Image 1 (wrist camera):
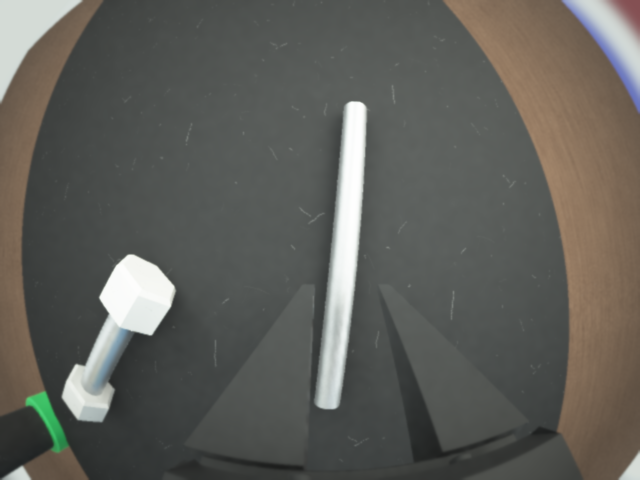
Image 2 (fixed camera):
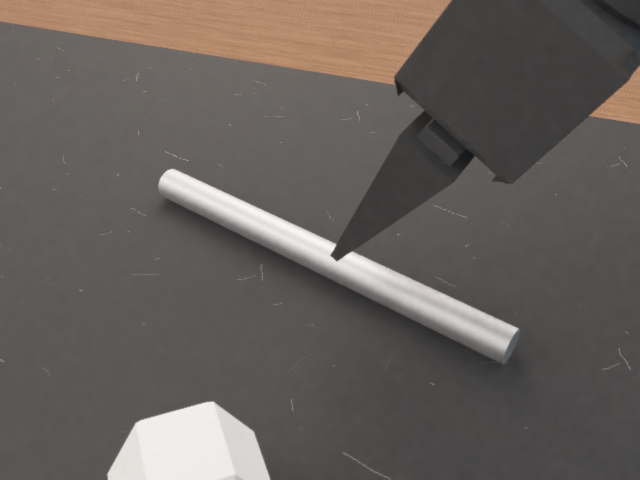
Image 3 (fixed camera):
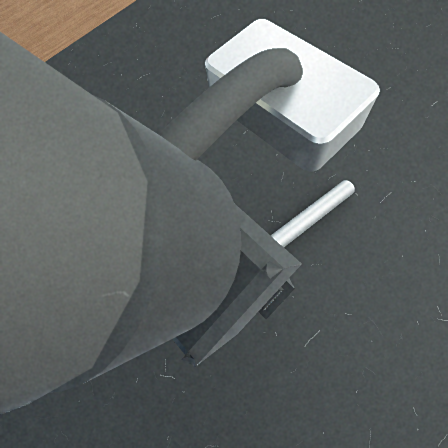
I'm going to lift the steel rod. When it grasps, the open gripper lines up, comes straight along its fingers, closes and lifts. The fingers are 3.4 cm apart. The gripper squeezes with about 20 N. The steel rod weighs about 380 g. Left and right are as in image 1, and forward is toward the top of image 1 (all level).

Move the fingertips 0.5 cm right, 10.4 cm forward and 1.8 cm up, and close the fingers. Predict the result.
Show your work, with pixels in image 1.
Open fingertips: (323, 98) and (382, 101)
Their height above the table: 5.0 cm
Way in: clear.
Between the pads: nothing. They close 3.7 cm short of it.
Answer: The fingers miss it, and close on air.

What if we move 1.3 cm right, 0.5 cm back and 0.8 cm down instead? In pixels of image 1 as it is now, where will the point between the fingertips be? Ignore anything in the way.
(367, 294)

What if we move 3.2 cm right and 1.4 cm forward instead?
(403, 259)

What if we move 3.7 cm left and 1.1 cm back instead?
(277, 307)

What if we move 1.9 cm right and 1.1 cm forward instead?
(380, 266)

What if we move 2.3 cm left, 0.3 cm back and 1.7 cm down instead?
(304, 290)

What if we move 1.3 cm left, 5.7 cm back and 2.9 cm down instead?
(322, 367)
